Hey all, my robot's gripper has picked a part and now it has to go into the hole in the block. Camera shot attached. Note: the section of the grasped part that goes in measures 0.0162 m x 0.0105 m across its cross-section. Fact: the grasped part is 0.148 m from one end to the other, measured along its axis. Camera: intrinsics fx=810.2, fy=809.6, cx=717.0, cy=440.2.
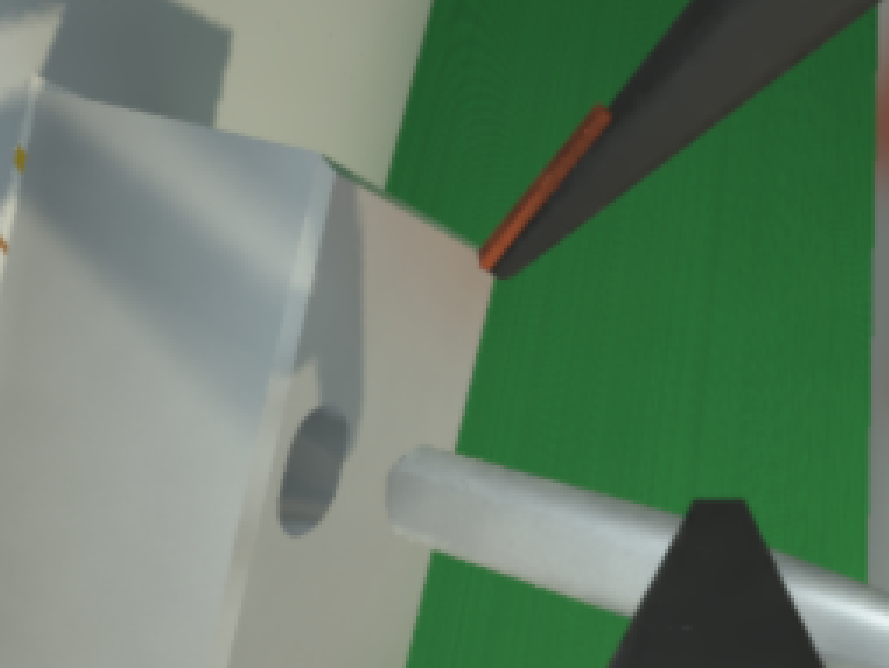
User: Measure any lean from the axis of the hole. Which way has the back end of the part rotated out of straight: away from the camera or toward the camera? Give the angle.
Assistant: Toward the camera, 21°
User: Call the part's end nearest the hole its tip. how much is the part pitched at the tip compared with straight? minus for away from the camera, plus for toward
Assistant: -21°
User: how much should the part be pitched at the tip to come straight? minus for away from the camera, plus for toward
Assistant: +21°
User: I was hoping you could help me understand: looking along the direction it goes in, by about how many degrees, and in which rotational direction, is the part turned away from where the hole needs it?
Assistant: 7° counterclockwise
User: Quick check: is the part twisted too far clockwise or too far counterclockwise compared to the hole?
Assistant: counterclockwise
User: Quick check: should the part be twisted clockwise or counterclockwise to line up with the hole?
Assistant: clockwise
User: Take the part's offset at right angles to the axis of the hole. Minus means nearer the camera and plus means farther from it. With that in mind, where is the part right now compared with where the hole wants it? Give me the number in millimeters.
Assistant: +4.5 mm
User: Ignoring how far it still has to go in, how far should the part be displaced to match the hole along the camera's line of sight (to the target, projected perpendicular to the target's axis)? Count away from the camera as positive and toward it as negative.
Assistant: -4.5 mm
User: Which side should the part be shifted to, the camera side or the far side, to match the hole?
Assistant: The camera side, 4.5 mm.
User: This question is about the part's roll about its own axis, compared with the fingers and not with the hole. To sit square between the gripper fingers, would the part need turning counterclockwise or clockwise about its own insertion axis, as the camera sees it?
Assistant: Counterclockwise
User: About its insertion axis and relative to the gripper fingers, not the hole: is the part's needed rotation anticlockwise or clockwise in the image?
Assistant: anticlockwise
